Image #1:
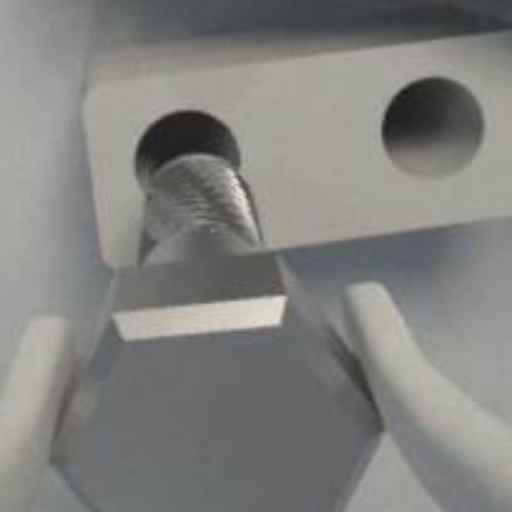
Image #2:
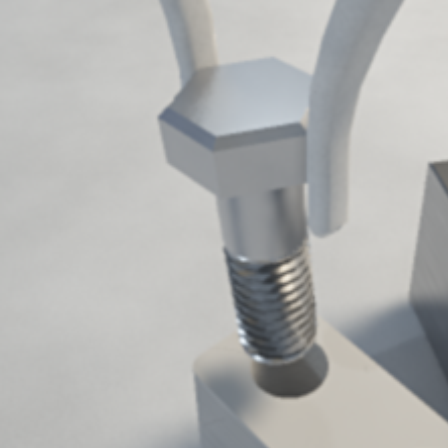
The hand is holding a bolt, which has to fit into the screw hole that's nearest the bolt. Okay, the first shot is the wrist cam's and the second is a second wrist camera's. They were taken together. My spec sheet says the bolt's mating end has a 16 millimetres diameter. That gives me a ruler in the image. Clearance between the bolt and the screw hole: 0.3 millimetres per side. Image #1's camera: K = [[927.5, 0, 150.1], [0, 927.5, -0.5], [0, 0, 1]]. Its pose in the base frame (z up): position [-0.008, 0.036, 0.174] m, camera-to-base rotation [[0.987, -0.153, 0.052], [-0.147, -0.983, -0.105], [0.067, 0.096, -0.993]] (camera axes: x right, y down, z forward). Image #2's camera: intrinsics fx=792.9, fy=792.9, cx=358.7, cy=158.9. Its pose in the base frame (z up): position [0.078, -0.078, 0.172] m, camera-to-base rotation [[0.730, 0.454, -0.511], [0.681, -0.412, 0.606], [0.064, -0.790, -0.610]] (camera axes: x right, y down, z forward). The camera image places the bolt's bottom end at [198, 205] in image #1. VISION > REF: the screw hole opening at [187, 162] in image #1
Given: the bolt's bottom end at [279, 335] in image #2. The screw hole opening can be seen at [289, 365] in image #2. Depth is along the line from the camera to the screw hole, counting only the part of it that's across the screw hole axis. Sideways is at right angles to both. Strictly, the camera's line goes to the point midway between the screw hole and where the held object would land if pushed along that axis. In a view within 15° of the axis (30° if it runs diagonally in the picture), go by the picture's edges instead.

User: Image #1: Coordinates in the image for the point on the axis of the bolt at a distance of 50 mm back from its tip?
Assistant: [213, 411]

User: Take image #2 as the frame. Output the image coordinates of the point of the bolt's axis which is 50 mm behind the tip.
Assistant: [251, 126]

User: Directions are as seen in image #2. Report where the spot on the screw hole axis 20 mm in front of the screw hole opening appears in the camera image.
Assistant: [290, 301]

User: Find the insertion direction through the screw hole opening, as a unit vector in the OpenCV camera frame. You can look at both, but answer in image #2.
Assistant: [-0.06, 0.79, 0.61]

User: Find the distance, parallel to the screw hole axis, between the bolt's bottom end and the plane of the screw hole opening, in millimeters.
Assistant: 12 mm

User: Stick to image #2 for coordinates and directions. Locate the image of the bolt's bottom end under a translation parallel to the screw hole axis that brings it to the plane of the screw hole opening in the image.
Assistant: [279, 373]

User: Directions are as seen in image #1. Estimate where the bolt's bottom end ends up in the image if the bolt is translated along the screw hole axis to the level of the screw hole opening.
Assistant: [189, 180]

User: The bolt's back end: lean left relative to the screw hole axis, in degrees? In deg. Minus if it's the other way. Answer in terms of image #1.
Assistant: 6

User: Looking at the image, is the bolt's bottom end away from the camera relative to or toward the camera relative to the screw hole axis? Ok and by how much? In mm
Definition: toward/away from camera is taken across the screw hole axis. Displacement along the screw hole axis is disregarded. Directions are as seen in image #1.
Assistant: Away, 3 mm

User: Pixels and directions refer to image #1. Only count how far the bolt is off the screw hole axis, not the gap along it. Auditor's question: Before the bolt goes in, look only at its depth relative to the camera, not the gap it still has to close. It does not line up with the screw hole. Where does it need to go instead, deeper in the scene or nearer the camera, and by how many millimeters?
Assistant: Nearer the camera, 3 mm

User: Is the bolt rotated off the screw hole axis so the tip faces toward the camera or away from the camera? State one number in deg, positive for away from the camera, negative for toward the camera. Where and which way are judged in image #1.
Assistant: -1

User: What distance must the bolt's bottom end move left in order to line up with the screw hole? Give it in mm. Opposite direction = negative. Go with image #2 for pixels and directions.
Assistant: -2

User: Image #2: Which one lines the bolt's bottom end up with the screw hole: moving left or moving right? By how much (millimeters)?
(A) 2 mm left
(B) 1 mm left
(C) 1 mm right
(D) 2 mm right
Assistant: D

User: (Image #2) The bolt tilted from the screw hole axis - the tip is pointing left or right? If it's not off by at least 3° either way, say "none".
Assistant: Right

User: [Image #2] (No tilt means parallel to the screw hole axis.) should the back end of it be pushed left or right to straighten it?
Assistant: right
